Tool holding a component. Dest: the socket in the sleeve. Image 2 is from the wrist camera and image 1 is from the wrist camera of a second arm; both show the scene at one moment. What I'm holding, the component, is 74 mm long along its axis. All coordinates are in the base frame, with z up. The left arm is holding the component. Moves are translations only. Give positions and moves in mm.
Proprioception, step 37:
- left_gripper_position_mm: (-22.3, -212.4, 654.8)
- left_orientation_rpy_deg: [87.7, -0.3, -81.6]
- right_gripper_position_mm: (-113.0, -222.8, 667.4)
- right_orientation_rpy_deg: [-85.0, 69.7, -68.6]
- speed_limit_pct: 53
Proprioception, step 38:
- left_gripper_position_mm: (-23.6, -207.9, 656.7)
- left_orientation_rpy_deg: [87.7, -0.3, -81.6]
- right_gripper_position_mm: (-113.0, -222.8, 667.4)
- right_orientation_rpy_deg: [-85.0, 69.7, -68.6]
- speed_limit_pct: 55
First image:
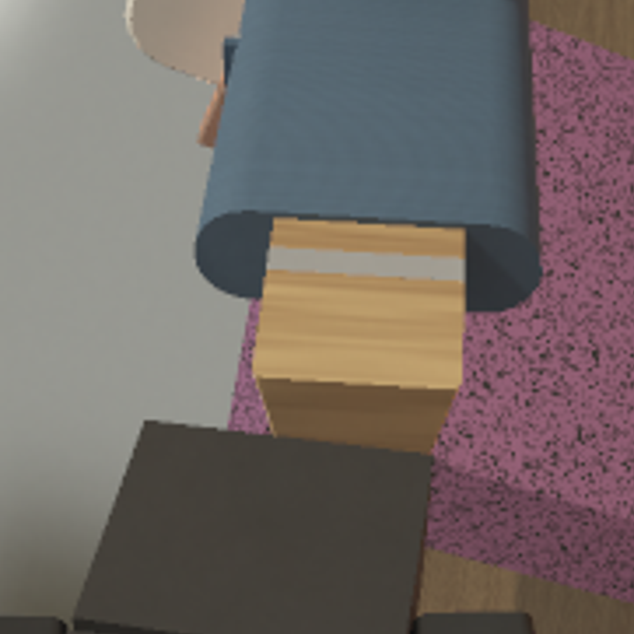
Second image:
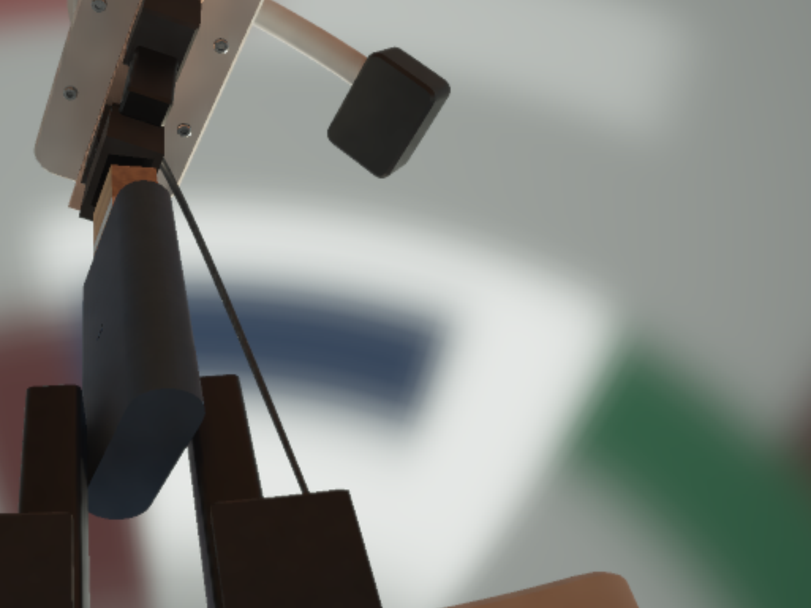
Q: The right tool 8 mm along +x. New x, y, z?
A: (-105.0, -222.8, 667.4)
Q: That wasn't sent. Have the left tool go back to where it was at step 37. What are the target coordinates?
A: (-22.3, -212.4, 654.8)
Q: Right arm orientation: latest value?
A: [-85.0, 69.7, -68.6]
